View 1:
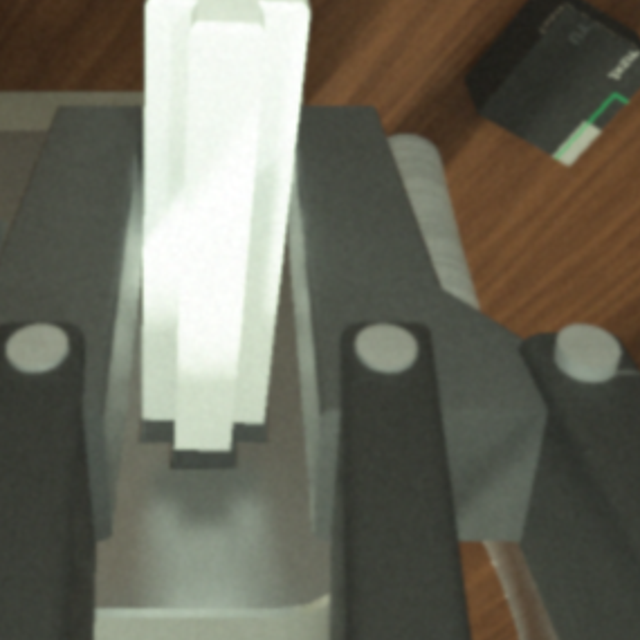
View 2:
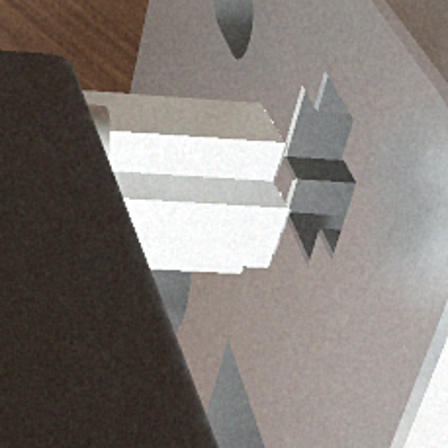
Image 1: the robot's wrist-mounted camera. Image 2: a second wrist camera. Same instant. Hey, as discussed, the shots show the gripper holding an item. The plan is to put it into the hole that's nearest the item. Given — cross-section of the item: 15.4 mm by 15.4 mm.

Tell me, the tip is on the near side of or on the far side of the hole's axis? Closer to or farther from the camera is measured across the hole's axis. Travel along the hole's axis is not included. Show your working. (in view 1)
View 1: tip at x=203, y=402, hole at x=204, y=416
View 2: tip at x=256, y=189, hole at x=316, y=168
Let g be the gap along the axis, d the offset away from view 1's camera, and s the offset to the right in view 1
s ≈ -0.1 mm
In view 1 it looks 1.8 mm out along the axis: 0.68 g + 0.73 d = 1.8
In view 2 it looks 5.4 mm out along the axis: 0.93 g + 0.31 d - 0.19 s = 5.4
Solving: g = 7.2 mm, d = -4.2 mm
=> Near side
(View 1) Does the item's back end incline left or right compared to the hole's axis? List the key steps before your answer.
Tip at x=203, y=402
50 mm back along its center line: x=222, y=83
If it were straight, that would be at x=198, y=61
The difference has a component of 23.6 px right
At about 9.59 px/mm, that's 23.6 / 9.59 = 2.5 mm
Its back end leans asin(2.5 / 50) = 3° that way, so its tip points left
=> Right
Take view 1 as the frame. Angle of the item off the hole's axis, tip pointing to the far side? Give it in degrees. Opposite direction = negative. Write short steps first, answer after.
If it were straight, the item would be seen about 44° from end-on
It's seen about 39° from end-on
Its back end leans 44 - 39 = 5° to the near side, so its tip points to the far side
=> 5
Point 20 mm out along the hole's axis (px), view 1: x=202, y=304
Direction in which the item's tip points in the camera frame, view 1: [-0.05, 0.82, 0.57]
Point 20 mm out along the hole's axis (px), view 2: x=118, y=155
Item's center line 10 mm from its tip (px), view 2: x=157, y=183
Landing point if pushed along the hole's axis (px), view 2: x=329, y=194
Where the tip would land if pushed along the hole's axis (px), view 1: x=203, y=441
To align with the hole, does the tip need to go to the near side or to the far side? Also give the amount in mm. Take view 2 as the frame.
3.6 mm to the far side
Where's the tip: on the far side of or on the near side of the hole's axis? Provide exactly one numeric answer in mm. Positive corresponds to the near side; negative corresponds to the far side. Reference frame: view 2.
3.6
